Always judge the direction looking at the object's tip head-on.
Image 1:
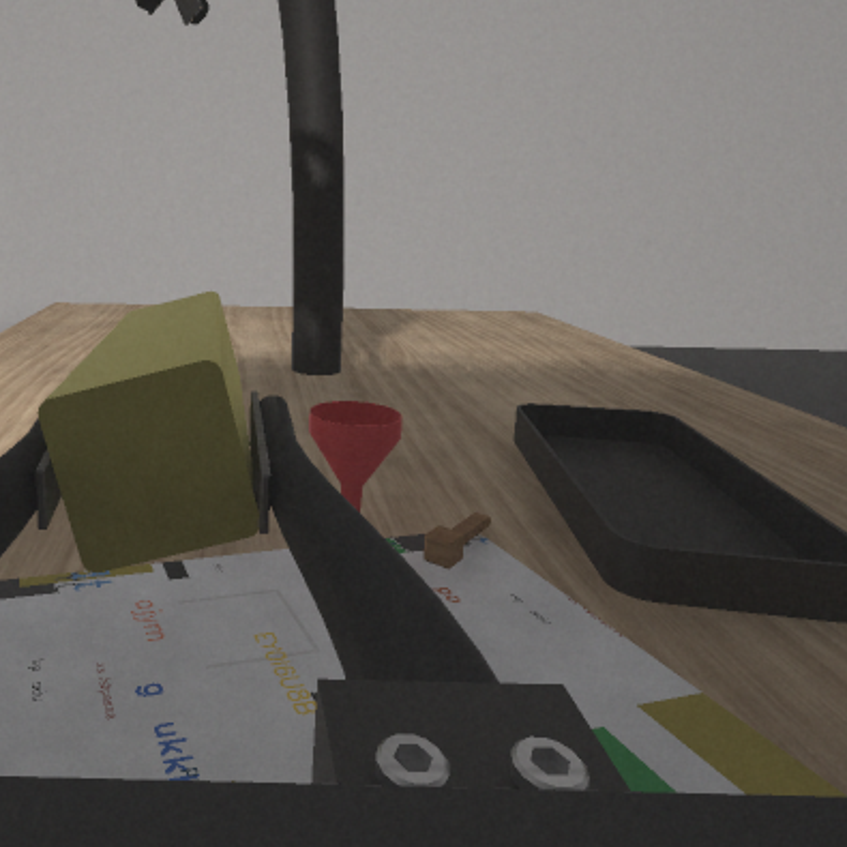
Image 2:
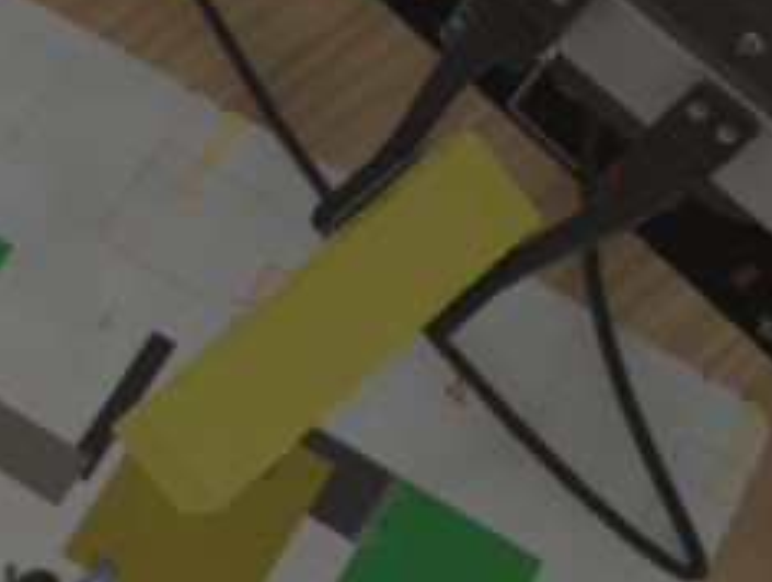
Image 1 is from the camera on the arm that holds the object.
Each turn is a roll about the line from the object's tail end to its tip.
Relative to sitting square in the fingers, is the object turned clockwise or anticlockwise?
clockwise
